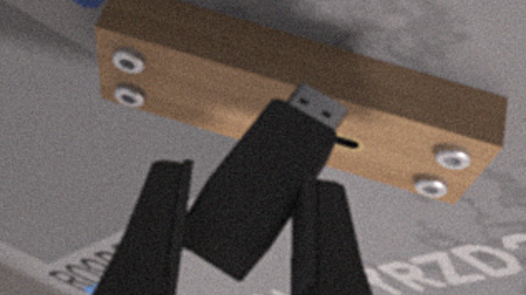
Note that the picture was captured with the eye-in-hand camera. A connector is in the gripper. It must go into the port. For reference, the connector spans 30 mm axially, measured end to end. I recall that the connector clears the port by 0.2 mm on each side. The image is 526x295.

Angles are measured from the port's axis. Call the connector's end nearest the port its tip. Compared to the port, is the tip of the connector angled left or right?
Right.

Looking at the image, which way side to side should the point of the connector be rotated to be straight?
Left

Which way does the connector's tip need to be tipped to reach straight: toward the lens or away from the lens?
Toward the lens, by 11°.

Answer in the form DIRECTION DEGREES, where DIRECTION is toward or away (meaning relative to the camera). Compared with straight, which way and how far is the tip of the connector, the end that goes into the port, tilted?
away 11

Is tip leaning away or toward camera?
away

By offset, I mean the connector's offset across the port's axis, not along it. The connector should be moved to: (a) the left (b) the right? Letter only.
b

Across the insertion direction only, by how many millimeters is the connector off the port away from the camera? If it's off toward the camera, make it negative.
-12.2 mm

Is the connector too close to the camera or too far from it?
Too close
